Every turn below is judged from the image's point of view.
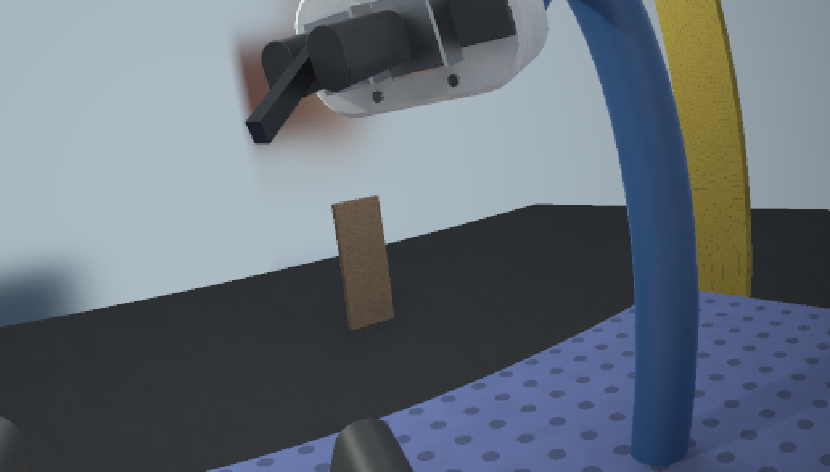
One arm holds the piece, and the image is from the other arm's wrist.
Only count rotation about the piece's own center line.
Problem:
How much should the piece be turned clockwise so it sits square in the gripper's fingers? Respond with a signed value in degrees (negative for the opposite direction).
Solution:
-11
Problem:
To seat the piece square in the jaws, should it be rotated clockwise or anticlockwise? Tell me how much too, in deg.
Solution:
Anticlockwise, 11 degrees
